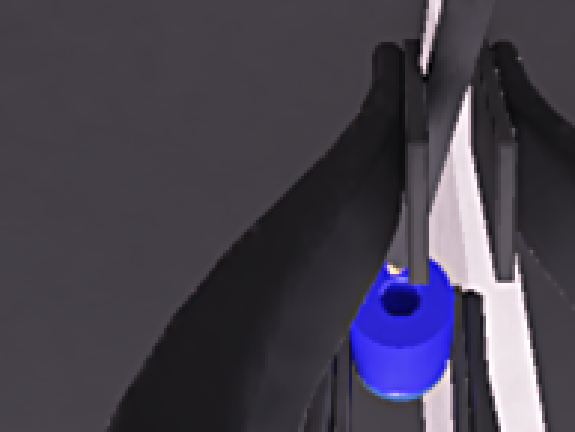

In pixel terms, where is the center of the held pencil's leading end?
[393, 274]
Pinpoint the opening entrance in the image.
[400, 297]
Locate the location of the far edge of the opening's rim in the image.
[400, 279]
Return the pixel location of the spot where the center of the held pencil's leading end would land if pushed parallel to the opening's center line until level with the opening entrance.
[393, 296]
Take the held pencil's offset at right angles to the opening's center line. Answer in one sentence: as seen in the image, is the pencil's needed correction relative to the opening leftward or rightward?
Its needed correction is rightward.
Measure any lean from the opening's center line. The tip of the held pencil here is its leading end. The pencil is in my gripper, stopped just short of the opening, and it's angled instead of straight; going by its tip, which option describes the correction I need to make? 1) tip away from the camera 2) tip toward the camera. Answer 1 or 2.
2
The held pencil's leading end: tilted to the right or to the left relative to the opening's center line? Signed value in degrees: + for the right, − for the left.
-7
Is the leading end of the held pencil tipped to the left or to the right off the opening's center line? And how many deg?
7 deg left
